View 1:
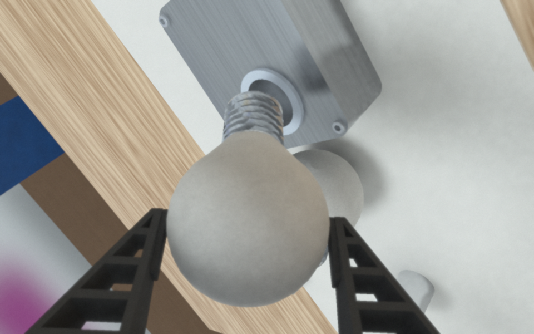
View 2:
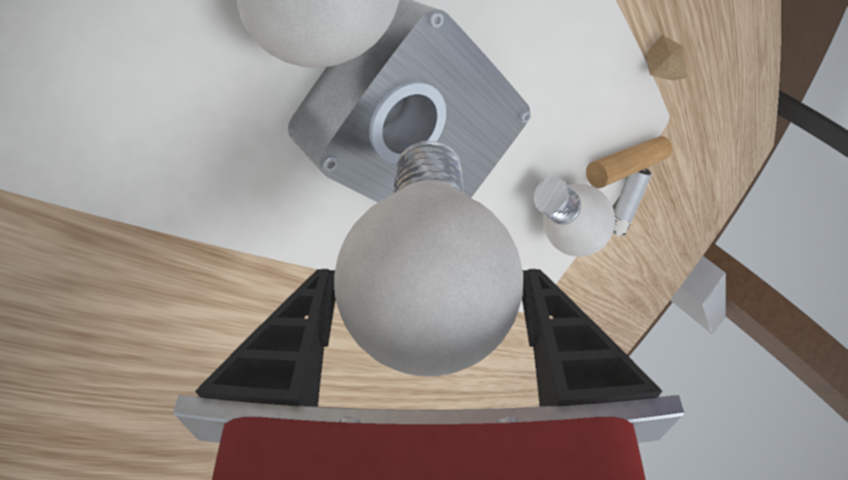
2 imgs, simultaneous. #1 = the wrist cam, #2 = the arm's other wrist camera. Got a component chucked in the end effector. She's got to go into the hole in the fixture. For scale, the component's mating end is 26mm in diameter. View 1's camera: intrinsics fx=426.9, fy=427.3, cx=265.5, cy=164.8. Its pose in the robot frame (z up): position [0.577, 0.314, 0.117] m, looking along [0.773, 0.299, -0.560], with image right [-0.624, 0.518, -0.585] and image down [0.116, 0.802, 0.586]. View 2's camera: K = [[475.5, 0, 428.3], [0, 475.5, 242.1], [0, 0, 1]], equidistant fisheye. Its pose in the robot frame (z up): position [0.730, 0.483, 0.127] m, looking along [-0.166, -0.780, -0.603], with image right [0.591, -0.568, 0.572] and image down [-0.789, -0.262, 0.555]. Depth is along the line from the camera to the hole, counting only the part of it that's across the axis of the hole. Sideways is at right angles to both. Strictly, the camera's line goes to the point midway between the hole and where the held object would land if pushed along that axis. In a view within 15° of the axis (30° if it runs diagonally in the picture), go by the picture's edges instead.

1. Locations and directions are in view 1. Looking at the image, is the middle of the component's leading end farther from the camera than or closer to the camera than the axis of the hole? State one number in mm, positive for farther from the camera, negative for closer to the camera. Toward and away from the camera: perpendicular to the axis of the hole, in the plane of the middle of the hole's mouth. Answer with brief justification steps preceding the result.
View 1: leading end at (254, 112), hole at (269, 104)
View 2: leading end at (428, 167), hole at (410, 124)
Let g be the gap along the axis, d the offset away from view 1's camera, and s the offset downward in view 1
s ≈ -1.7 mm
In view 1 it looks 7.6 mm out along the axis: 0.77 g + 0.64 d = 7.6
In view 2 it looks 9.5 mm across the axis (down is positive): -0.97 d + 0.22 s = 9.5
Solving: g = 18.3 mm, d = -10.2 mm
Answer: -10.2
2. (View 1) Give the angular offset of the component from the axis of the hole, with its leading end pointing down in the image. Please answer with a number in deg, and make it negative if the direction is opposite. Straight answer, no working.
-28
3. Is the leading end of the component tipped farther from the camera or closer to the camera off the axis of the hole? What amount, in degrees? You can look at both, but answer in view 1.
farther, 22 deg
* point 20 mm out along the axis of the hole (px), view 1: (244, 126)
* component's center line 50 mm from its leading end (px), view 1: (249, 203)
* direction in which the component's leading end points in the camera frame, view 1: [0.02, -0.74, 0.68]
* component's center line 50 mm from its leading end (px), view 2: (428, 260)
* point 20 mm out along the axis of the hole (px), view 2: (439, 145)
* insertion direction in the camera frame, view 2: [-0.57, -0.56, 0.60]
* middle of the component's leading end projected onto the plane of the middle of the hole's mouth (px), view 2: (403, 147)
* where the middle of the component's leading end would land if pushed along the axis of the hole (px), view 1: (278, 92)
